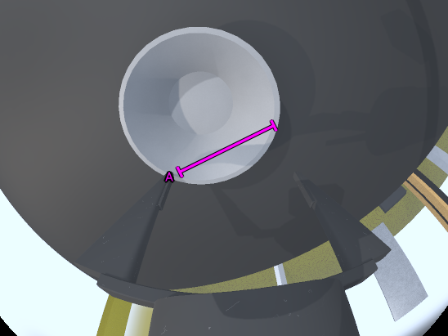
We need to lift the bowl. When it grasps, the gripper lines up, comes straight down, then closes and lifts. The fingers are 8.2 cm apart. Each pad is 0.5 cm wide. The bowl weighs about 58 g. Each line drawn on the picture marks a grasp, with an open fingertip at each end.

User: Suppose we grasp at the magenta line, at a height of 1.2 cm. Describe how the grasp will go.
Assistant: It slips out as the fingers close.
